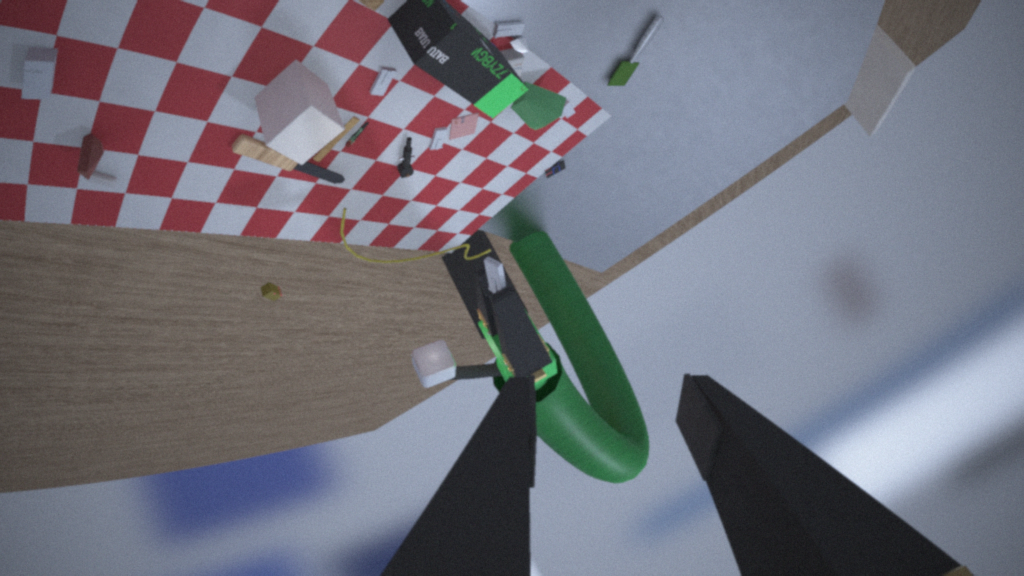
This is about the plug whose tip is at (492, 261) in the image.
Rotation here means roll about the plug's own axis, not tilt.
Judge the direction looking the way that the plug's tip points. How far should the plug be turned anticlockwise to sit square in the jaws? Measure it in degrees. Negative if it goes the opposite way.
21
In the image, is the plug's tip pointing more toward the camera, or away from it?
toward
